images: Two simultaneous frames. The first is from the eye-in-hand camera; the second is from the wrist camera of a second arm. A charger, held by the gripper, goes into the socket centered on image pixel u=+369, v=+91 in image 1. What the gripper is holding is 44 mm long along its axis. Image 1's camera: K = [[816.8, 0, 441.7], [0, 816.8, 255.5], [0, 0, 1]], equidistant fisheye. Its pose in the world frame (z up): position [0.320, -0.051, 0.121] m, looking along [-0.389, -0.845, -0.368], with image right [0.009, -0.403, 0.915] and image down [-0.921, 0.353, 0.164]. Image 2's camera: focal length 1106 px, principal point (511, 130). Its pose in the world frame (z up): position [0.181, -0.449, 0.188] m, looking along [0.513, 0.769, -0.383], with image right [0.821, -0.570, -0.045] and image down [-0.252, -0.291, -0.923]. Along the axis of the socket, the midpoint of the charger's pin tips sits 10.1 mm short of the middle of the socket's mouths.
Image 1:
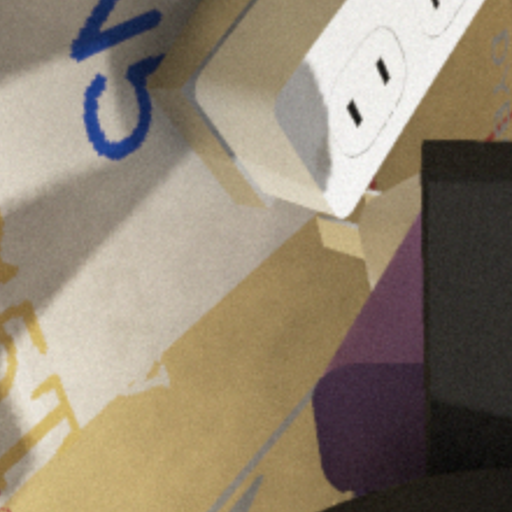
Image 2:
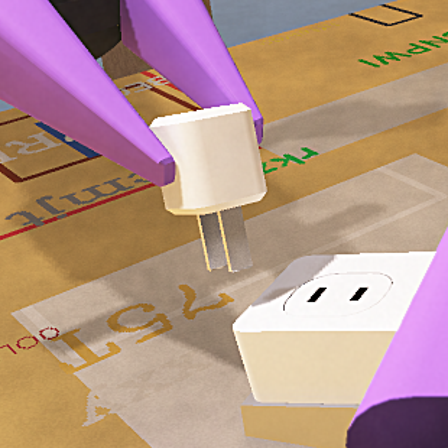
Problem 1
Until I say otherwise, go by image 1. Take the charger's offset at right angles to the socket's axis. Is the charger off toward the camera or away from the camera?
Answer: toward the camera
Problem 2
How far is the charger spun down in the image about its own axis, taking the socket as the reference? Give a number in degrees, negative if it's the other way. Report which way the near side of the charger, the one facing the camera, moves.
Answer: -29
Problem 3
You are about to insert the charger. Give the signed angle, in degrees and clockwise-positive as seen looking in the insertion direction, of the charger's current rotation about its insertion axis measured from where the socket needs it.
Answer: +29°
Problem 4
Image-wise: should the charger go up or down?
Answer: Up
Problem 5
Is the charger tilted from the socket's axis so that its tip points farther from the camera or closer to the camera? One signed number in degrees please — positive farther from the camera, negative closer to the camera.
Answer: 15
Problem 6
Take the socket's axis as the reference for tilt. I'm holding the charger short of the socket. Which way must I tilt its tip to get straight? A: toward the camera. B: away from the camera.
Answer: A
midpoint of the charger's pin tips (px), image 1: (345, 217)
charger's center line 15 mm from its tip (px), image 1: (396, 231)
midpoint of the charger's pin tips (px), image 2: (230, 268)
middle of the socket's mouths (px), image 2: (338, 294)
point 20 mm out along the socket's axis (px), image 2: (320, 227)
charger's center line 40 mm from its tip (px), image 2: (201, 124)
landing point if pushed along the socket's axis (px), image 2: (240, 301)
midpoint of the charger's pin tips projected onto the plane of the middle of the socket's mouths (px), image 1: (306, 204)
